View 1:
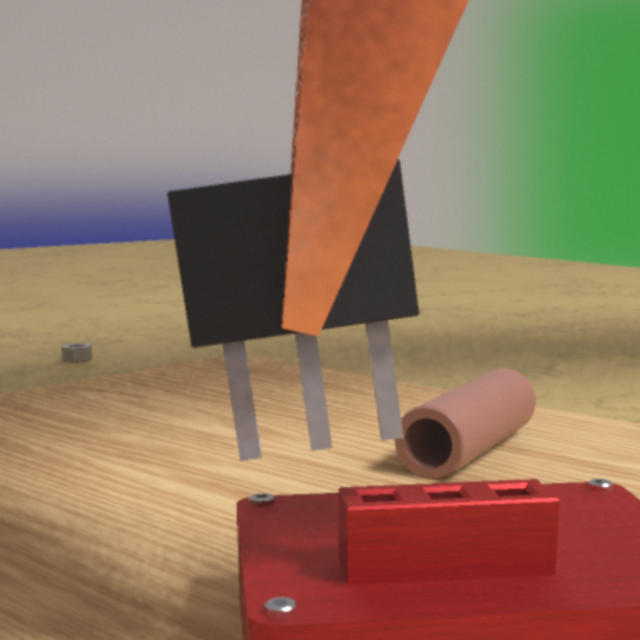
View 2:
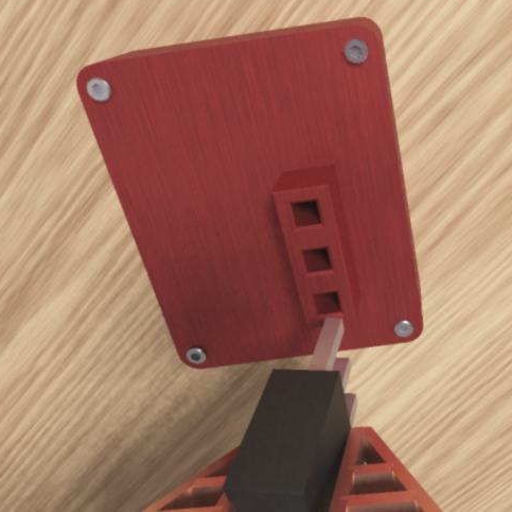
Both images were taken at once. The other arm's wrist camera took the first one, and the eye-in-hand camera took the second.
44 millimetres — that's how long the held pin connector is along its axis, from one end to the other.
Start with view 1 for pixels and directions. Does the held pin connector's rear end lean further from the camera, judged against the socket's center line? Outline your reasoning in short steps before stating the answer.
If it were straight, the held pin connector would be seen about 75° from end-on
It's seen about 83° from end-on
Its rear end leans 83 - 75 = 8° further from the camera, so its tip points nearer to the camera
So: Yes

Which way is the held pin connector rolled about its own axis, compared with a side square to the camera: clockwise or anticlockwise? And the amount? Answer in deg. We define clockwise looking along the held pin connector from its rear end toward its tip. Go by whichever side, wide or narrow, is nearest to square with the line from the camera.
Anticlockwise, 1°

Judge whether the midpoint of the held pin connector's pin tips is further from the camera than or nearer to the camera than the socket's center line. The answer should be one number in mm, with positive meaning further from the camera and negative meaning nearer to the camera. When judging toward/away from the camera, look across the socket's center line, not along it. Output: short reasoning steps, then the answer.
View 1: tip at x=321, y=448, socket at x=446, y=492
View 2: tip at x=342, y=362, socket at x=316, y=261
Let g be the gap along the axis, d the offset away from view 1's camera, and s the offset to the right in view 1
s ≈ -21.5 mm
In view 1 it looks 7.0 mm out along the axis: 0.96 g + 0.29 d + 0.02 s = 7.0
In view 2 it looks 11.9 mm across the axis (right is positive): -0.96 d - 0.27 s = 11.9
Solving: g = 9.7 mm, d = -6.3 mm
So: -6.3

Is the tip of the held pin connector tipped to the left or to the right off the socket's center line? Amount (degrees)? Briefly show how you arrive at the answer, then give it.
Tip at x=321, y=448
30 mm back along its center line: x=296, y=269
If it were straight, that would be at x=319, y=268
The difference has a component of 24.9 px to the left
At about 6.12 px/mm, that's 24.9 / 6.12 = 4.1 mm
Its rear end leans asin(4.1 / 30) = 8° that way, so its tip points to the right
So: Right, 8°

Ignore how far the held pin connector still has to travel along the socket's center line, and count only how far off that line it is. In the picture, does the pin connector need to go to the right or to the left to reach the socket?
It needs to go to the right.

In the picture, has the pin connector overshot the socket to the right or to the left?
It has overshot to the left.

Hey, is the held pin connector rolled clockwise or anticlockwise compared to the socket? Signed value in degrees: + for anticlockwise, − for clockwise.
-4

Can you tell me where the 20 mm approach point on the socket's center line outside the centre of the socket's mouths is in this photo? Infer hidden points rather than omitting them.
x=448, y=380

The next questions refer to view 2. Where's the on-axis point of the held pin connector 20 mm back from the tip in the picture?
x=321, y=434

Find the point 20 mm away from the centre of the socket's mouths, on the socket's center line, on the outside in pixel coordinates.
x=304, y=309

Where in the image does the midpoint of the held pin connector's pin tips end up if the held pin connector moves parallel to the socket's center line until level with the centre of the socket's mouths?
x=346, y=338

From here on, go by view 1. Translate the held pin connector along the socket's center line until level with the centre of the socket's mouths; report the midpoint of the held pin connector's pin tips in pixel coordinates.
x=322, y=502

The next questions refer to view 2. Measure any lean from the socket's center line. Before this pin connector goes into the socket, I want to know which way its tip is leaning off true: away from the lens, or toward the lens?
Toward the lens

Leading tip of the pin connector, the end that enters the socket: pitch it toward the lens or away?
Away
